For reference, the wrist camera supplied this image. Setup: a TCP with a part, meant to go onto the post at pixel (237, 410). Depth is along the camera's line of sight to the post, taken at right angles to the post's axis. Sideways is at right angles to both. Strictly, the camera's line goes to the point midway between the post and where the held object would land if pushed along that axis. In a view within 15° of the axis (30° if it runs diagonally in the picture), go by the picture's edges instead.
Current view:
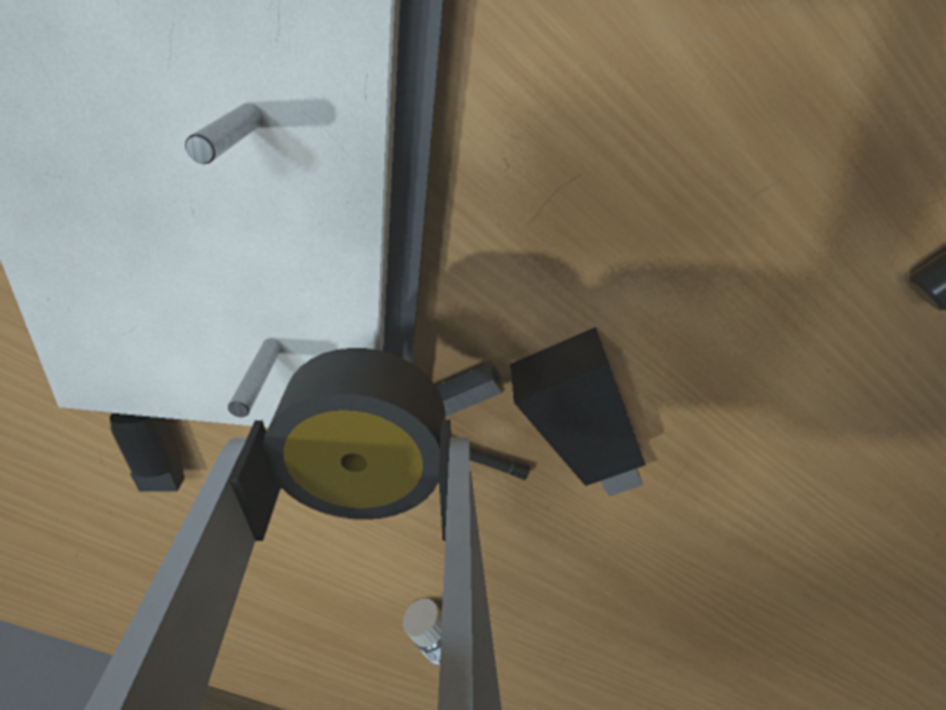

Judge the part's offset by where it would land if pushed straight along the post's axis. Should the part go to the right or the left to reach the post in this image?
The left

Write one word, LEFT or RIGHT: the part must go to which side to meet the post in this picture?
LEFT

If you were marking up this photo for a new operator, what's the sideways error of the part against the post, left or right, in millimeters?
Right, 32.0 mm
